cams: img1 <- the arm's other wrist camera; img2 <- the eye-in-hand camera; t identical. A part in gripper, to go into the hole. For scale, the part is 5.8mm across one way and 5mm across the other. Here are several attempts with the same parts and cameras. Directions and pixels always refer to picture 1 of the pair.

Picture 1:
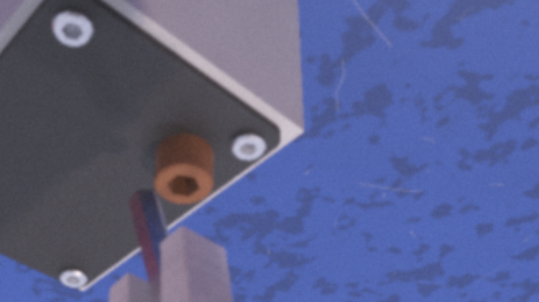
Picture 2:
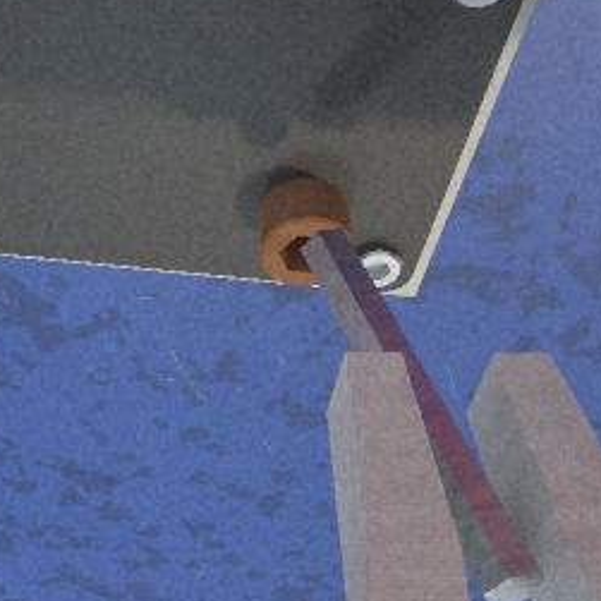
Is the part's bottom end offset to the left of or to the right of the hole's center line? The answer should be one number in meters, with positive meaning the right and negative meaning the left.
-0.0073
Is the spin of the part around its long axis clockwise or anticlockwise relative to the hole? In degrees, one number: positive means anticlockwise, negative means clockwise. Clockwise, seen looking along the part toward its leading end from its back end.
2
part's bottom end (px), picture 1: (143, 199)
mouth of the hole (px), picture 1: (183, 186)
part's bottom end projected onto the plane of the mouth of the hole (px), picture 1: (146, 165)

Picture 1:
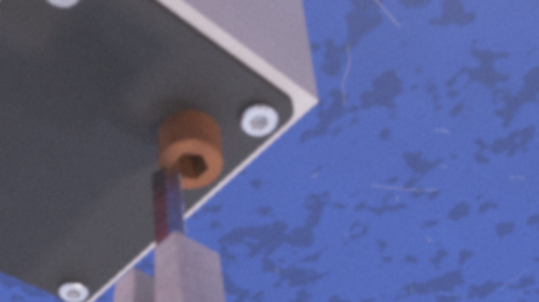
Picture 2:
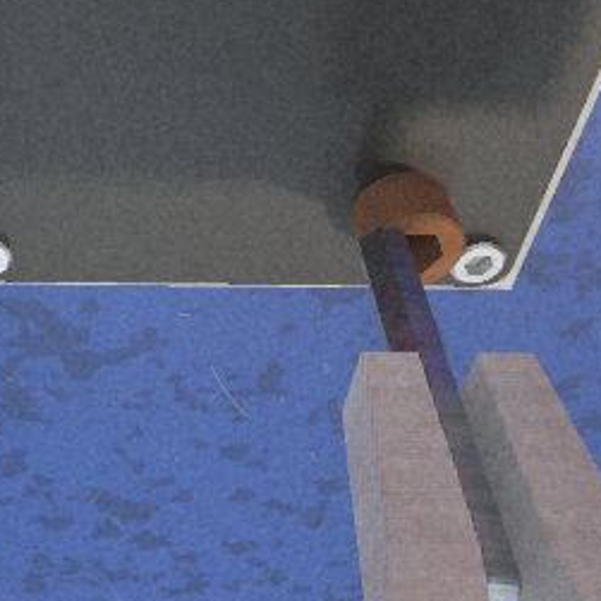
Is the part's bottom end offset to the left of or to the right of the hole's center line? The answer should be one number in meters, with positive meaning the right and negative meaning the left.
-0.0042
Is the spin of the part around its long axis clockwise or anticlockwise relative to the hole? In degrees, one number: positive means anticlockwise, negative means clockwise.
-14
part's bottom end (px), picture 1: (166, 177)
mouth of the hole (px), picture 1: (190, 166)
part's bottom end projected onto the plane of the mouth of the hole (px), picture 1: (166, 175)

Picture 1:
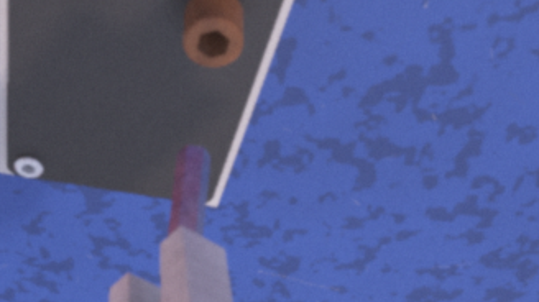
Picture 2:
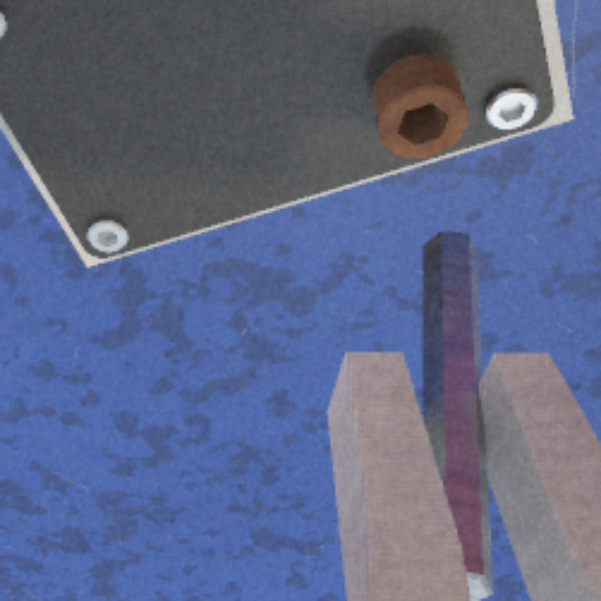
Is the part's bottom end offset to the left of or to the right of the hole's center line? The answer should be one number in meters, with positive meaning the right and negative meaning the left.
-0.0029
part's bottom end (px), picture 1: (194, 153)
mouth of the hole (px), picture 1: (213, 44)
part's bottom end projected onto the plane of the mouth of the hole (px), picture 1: (197, 41)

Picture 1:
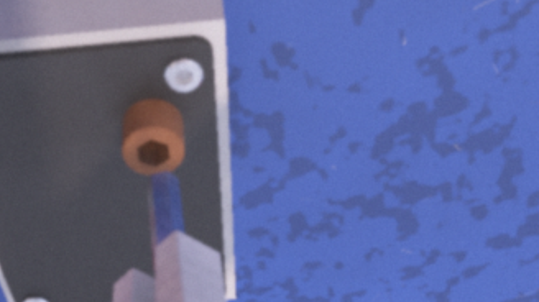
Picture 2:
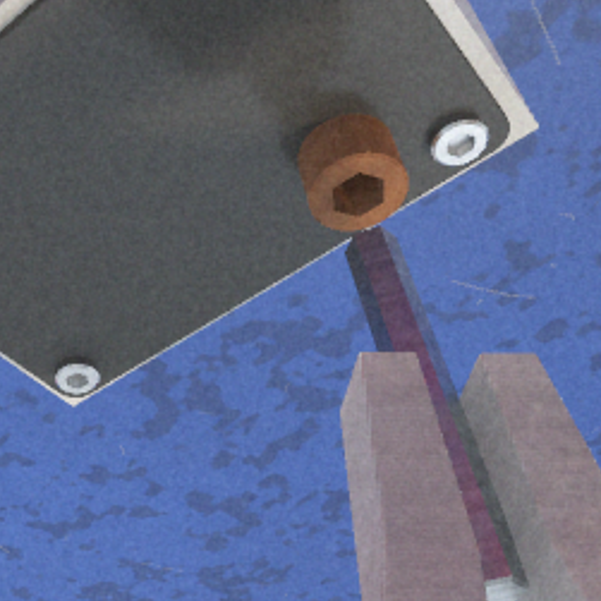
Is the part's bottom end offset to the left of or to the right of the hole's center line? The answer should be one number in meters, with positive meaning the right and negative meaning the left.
0.0015
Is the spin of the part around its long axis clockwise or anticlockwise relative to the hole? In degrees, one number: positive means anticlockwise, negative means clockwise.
-21
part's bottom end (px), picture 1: (162, 181)
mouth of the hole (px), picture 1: (153, 153)
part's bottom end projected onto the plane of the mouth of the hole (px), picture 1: (161, 156)

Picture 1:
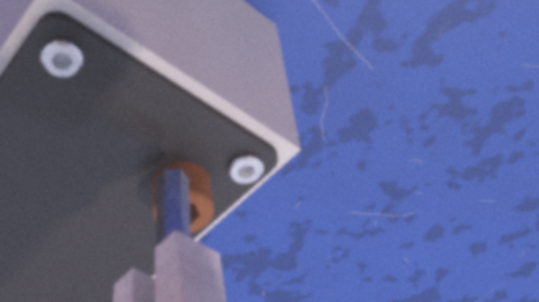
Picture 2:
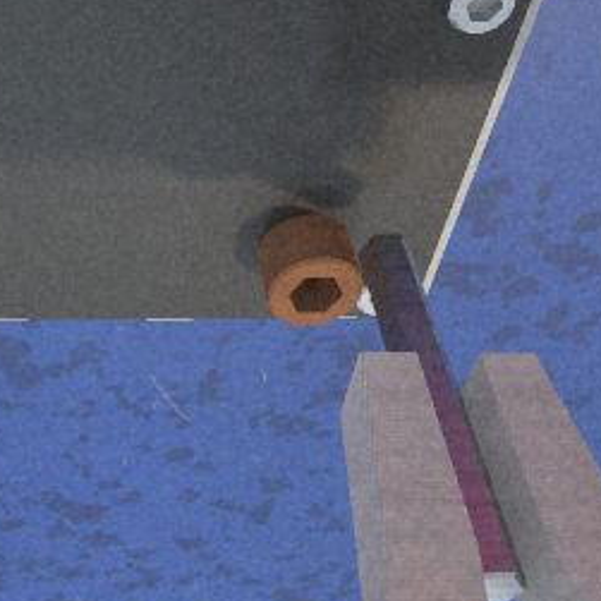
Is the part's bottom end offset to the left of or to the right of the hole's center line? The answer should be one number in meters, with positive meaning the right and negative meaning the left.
-0.0015
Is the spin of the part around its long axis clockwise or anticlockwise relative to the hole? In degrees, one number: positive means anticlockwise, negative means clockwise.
8
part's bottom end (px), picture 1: (172, 178)
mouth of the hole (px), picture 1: (183, 214)
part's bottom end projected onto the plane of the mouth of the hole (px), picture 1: (172, 177)
